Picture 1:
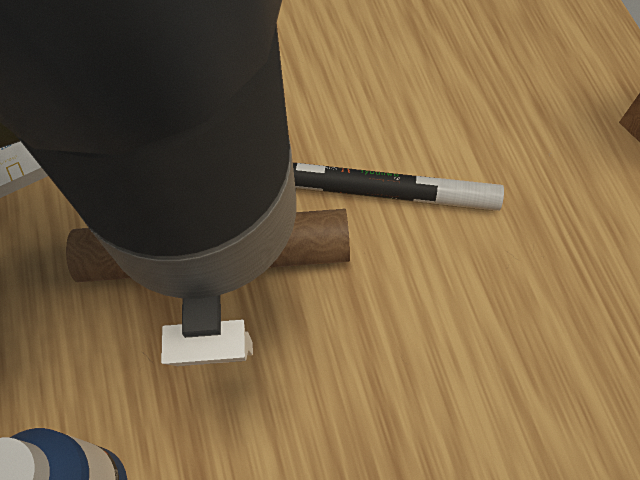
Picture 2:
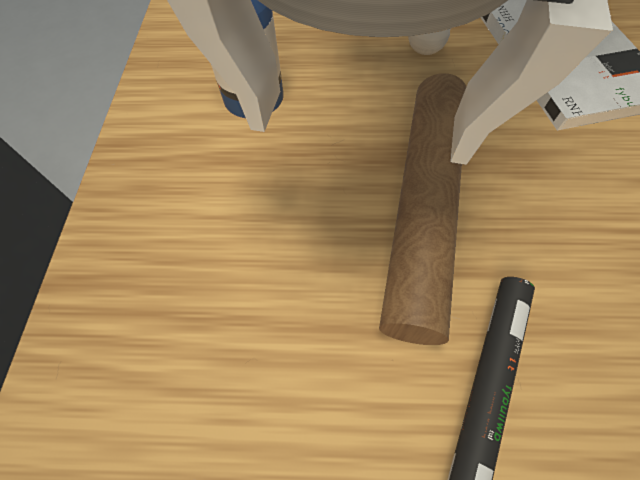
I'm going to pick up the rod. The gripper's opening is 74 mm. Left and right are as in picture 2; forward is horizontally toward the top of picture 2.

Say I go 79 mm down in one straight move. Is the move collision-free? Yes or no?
No
